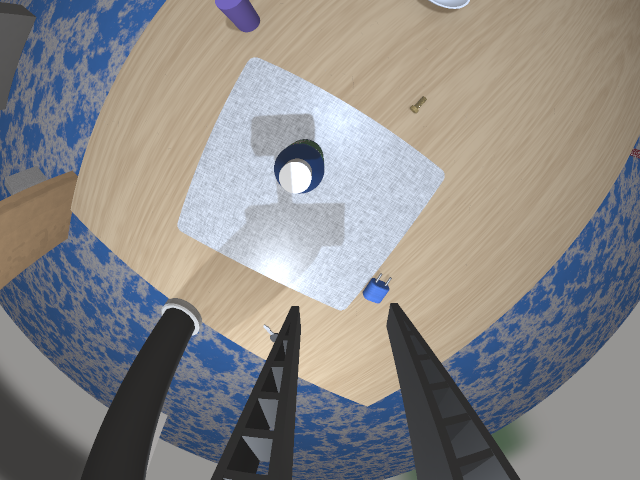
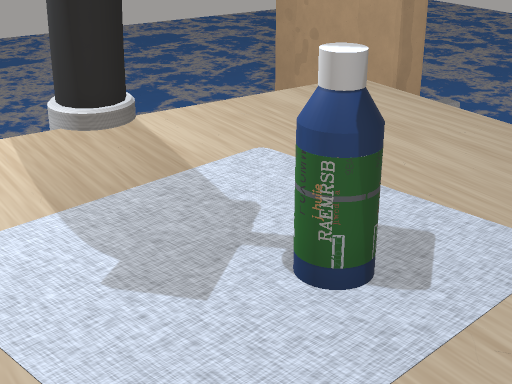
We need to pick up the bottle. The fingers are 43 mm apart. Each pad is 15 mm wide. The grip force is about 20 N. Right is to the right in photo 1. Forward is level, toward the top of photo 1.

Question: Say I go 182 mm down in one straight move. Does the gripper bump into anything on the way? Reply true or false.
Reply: false
